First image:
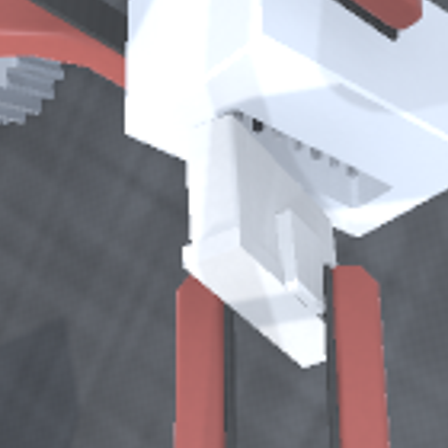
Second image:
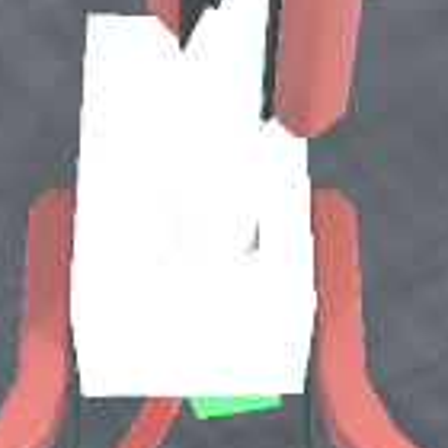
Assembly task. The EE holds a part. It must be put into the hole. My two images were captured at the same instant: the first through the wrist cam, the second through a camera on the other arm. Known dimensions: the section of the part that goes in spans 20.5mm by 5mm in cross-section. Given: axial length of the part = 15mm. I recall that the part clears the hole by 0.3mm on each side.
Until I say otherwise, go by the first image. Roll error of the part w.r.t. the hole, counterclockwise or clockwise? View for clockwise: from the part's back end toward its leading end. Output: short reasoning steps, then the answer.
Across its leading end, its midline runs from (239, 185) to (285, 168)
Matched to the hole, that would run from (244, 189) to (279, 164)
So it's rolled about 20° clockwise
Answer: clockwise
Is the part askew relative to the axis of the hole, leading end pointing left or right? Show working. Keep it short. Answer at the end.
Leading end at (261, 177)
10 mm back along its center line: (270, 265)
If it were straight, that would be at (264, 269)
The difference has a component of 6.1 px right
At about 10.94 px/mm, that's 6.1 / 10.94 = 0.6 mm
Its back end leans asin(0.6 / 10) = 3° that way, so its leading end points left
Answer: left
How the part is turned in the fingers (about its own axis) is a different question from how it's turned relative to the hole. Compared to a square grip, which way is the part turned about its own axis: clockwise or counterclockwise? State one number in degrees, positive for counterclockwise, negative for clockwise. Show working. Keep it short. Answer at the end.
Across its leading end, its midline runs from (239, 185) to (285, 168)
Square in the fingers, that would run from (235, 179) to (288, 175)
So it's rolled about 27° counterclockwise
Answer: 27
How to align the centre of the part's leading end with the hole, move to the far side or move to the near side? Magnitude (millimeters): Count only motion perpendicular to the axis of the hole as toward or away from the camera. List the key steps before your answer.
The first image: leading end at (261, 177), hole at (298, 162)
The second image: leading end at (251, 161), hole at (223, 147)
Let g be the gap along the axis, d the offset away from the first image's camera, and s the offset to the right in the first image
s ≈ -3.5 mm
In the first image it looks 1.3 mm out along the axis: 0.84 g + 0.54 d + 0.01 s = 1.3
In the second image it looks 2.3 mm across the axis (right is positive): 0.71 d - 0.71 s = 2.3
Solving: g = 1.8 mm, d = -0.3 mm
Answer: 0.3 mm to the far side
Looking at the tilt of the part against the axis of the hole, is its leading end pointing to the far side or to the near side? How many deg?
4° to the far side
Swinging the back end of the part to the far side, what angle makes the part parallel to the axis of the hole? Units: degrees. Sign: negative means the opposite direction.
4
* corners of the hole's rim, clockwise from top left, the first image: (193, 134), (232, 107), (395, 187), (355, 209)
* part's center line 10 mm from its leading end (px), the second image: (244, 86)
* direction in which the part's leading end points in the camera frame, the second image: [0.03, 0.58, 0.82]
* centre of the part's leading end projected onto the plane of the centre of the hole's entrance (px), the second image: (250, 173)
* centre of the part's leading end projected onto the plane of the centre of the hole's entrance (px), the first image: (261, 161)
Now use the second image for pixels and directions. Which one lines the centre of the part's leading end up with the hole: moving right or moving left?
left
